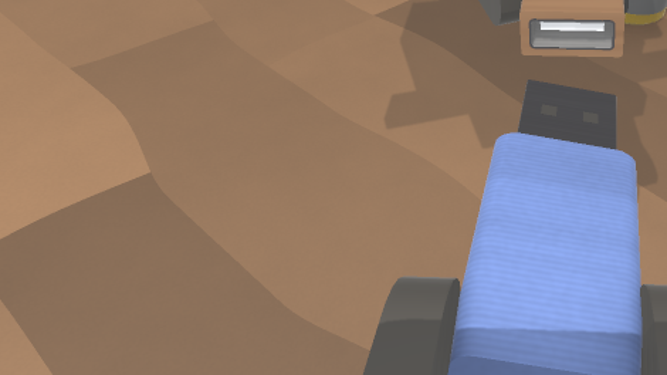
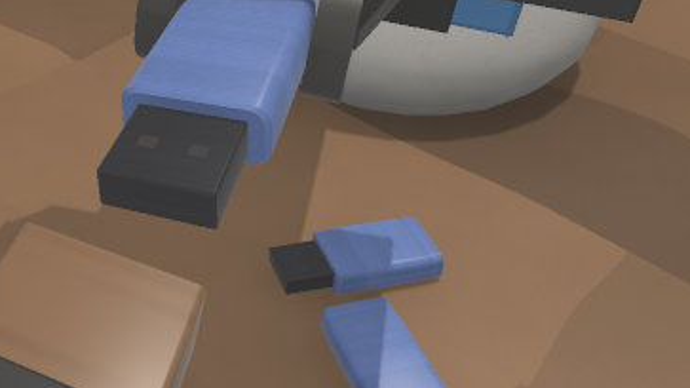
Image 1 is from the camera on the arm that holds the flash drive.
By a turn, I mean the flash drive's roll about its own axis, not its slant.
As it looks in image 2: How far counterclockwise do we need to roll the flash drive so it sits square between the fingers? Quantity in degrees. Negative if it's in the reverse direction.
-8
